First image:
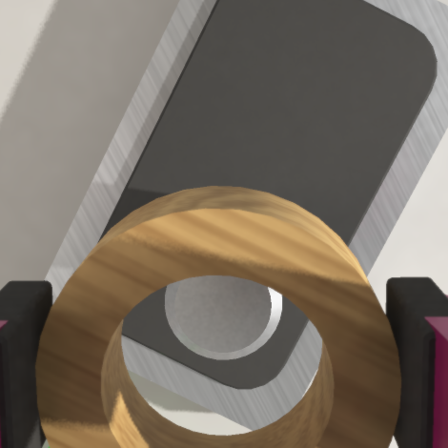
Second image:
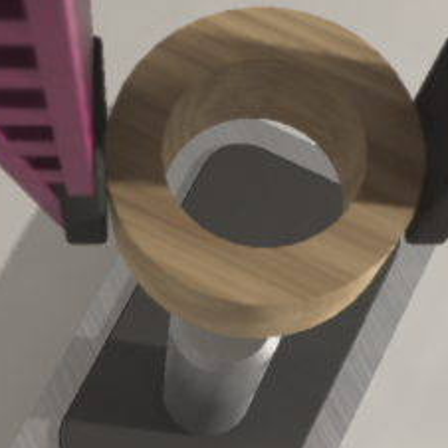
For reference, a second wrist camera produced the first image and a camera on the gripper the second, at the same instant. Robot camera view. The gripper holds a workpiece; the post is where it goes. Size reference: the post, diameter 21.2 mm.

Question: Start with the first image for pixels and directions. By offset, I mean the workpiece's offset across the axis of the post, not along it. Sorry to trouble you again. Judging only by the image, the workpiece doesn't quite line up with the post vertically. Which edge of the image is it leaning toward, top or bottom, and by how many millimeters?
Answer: Top, 5.0 mm

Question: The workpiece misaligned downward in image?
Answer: No

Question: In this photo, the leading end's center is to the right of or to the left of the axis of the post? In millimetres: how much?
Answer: right, 0.3 mm

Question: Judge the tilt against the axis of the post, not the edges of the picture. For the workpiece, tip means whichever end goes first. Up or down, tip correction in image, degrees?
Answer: Down 2°

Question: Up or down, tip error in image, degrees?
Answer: Up 2°
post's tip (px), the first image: (223, 305)
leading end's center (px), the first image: (221, 341)
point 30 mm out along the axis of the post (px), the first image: (220, 360)
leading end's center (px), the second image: (251, 202)
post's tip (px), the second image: (227, 317)
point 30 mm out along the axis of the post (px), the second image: (244, 252)
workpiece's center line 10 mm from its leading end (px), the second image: (259, 171)
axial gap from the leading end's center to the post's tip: 37.1 mm
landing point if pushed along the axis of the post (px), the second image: (228, 292)
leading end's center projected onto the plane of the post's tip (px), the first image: (225, 278)
